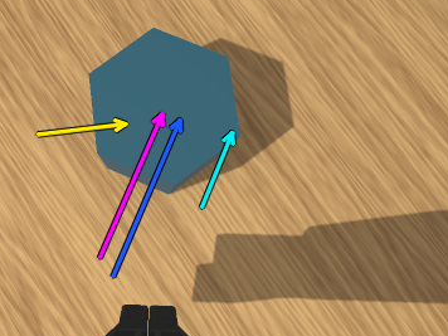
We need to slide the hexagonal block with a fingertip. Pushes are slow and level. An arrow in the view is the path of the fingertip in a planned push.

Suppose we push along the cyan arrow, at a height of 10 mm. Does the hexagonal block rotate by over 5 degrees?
Yes.

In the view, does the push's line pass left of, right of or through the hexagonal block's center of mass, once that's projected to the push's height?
Right of it

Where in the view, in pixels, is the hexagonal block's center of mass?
(162, 118)

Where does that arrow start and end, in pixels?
From (201, 207) to (232, 132)
